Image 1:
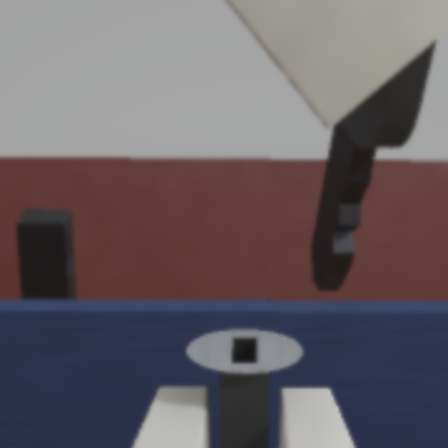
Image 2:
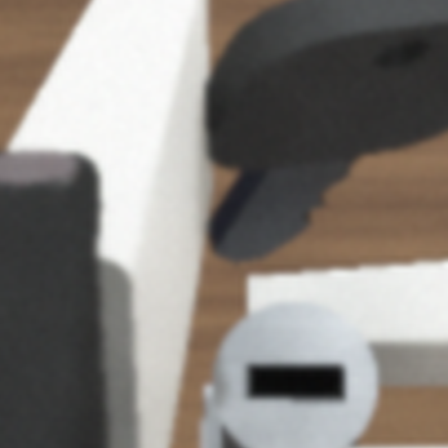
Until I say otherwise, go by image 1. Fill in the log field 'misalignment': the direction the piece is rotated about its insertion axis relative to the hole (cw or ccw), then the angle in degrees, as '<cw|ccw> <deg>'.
ccw 14.6

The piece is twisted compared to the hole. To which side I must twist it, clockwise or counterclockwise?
Clockwise

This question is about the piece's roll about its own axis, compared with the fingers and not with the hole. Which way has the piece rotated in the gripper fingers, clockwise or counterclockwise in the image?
Counterclockwise

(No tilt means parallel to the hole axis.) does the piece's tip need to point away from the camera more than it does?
no

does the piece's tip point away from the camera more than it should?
yes

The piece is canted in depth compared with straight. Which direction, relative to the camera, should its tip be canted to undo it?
Toward the camera

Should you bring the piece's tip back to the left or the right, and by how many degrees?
The right, 7.4°

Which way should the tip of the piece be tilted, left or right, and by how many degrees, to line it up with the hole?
Right, 7.4 degrees

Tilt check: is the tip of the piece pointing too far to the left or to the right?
left

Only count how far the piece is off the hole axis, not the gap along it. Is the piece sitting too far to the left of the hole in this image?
No

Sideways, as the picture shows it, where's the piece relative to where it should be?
Too far right

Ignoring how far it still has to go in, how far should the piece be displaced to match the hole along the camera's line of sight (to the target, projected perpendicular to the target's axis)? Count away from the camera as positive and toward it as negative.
-4.9 mm

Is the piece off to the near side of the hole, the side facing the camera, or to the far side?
far

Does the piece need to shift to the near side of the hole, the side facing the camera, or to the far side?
near
